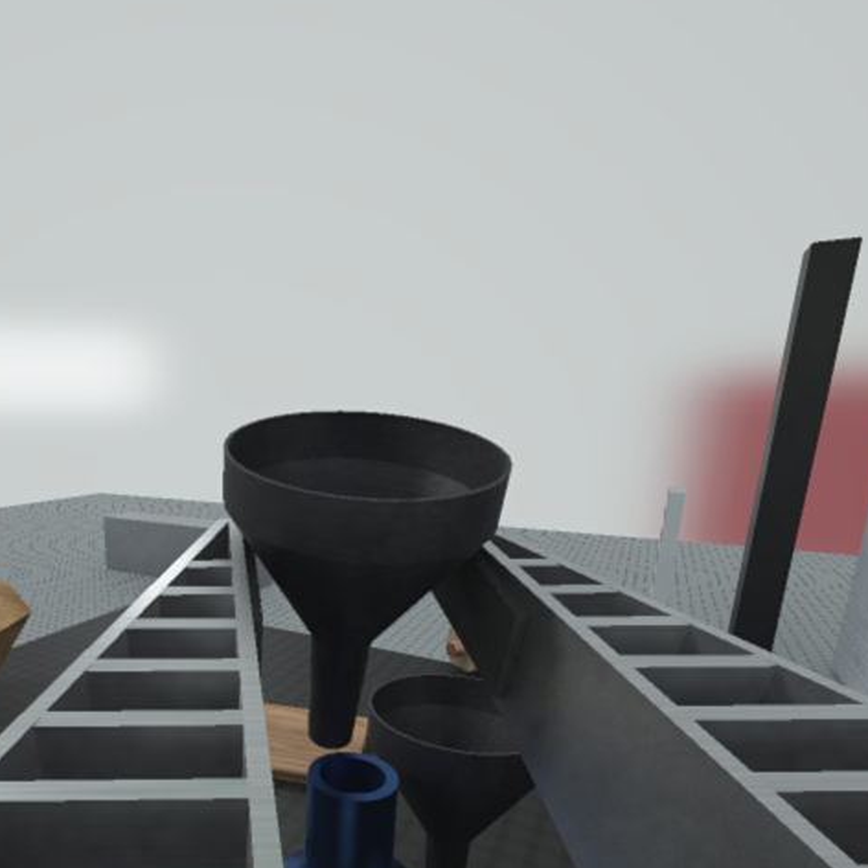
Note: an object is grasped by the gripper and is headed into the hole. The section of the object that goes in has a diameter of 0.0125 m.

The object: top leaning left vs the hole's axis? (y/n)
No

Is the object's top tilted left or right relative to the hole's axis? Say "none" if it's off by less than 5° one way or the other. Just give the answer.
none

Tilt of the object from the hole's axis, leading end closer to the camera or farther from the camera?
Farther

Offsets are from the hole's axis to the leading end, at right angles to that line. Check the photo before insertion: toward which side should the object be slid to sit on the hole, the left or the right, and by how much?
The right, 5.1 mm

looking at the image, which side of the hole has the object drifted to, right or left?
left

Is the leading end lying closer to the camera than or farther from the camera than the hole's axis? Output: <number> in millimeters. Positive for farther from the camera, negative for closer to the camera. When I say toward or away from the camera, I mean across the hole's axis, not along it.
+13.8

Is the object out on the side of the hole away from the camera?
Yes
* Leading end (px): (330, 733)
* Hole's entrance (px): (352, 774)
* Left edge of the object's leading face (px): (307, 730)
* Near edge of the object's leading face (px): (328, 749)
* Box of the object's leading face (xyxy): [307, 718, 352, 749]
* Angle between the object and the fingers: 90°
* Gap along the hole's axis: 1.5 mm
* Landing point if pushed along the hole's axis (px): (329, 739)
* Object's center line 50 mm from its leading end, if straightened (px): (338, 513)
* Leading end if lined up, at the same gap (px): (352, 768)
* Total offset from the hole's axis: 14.7 mm
